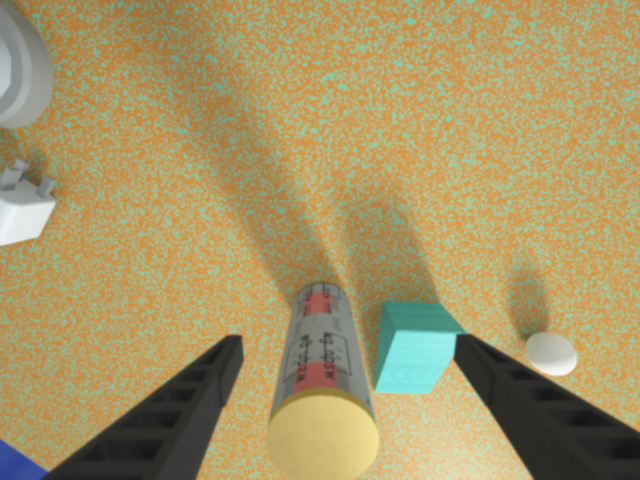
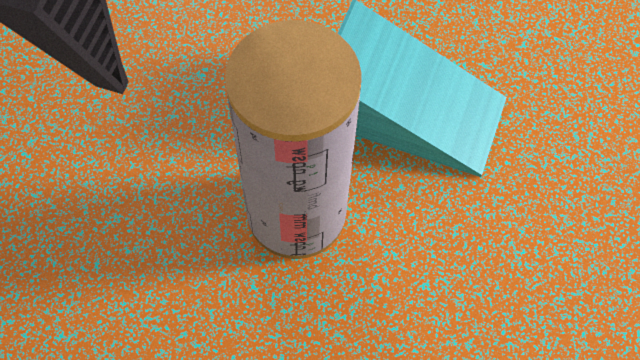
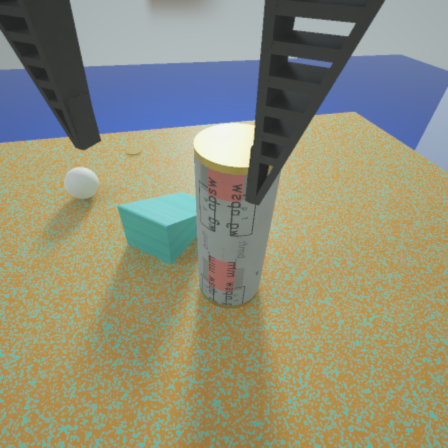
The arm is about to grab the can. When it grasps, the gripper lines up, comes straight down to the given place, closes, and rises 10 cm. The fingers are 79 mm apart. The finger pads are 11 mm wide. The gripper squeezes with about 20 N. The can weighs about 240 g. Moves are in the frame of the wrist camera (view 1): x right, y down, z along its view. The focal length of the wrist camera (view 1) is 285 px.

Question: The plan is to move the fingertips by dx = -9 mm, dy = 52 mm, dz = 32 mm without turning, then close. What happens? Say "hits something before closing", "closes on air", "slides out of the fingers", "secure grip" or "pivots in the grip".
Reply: secure grip

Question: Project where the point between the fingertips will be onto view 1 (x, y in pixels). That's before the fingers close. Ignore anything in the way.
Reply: (322, 428)
